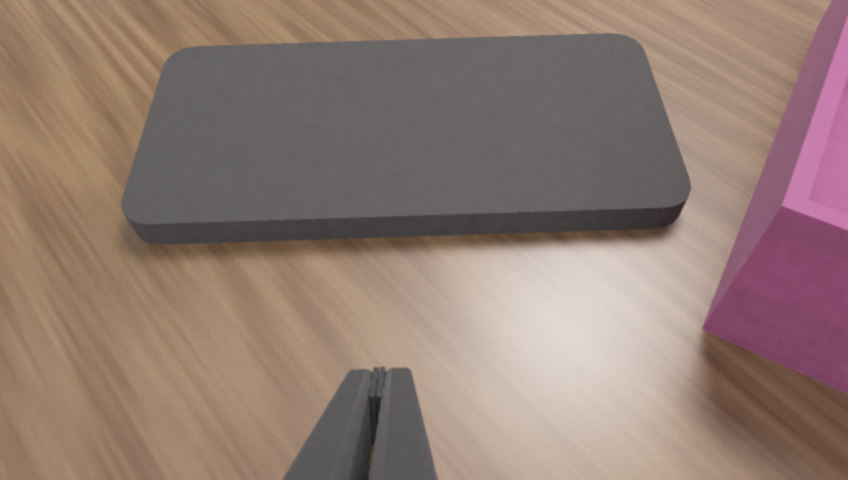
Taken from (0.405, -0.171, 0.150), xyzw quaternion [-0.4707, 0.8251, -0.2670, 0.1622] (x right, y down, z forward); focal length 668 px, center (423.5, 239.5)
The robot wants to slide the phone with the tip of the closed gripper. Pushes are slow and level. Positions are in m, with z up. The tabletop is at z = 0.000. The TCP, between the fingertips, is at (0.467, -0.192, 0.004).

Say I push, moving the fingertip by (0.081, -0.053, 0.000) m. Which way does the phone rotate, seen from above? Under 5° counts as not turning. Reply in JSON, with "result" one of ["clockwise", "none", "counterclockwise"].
{"result": "none"}
